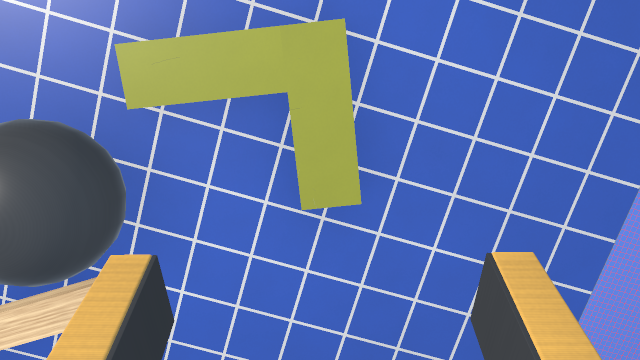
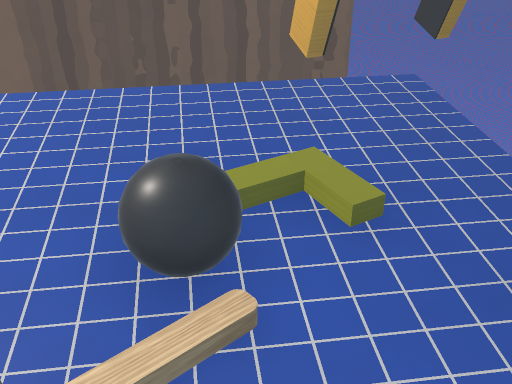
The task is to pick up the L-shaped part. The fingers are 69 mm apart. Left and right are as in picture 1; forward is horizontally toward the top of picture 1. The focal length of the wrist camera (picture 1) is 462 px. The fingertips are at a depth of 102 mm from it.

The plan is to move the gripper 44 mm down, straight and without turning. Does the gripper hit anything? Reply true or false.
false

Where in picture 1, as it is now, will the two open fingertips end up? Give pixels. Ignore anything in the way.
(211, 226) and (431, 224)

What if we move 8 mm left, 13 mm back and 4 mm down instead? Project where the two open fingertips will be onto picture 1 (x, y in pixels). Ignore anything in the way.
(140, 331) and (432, 329)

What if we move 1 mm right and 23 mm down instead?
(197, 251) and (453, 249)

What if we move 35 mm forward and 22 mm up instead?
(104, 146) and (541, 143)

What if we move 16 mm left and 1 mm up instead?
(91, 291) and (405, 289)

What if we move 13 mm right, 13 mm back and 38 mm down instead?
(252, 271) and (475, 269)

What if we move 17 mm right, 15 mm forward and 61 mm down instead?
(271, 167) and (472, 165)

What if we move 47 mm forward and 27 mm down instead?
(187, 74) and (456, 72)
